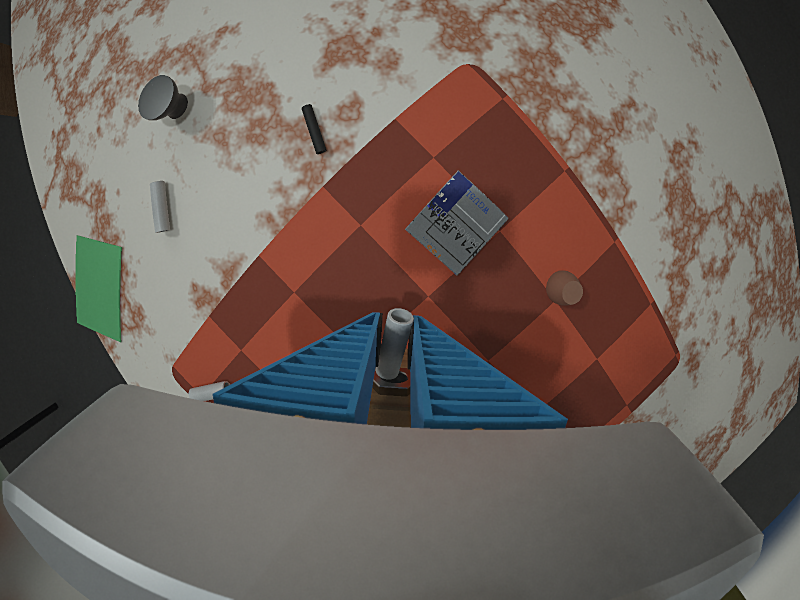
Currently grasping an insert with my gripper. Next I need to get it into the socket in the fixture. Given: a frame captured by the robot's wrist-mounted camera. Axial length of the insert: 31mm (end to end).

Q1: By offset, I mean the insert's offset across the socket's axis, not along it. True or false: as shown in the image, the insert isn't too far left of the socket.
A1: False

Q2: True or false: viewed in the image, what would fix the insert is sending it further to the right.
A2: True

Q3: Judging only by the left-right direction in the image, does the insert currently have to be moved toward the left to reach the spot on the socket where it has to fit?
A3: No

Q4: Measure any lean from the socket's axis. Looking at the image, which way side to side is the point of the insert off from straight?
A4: Left

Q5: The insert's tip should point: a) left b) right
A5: b

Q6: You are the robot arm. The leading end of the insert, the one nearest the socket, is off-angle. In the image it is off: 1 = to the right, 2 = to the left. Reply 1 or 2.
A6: 2

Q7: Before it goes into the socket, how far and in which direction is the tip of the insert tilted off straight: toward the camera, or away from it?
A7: 21.5° away from the camera

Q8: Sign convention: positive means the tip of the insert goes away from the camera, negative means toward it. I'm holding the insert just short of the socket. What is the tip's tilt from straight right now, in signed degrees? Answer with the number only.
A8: 21.5
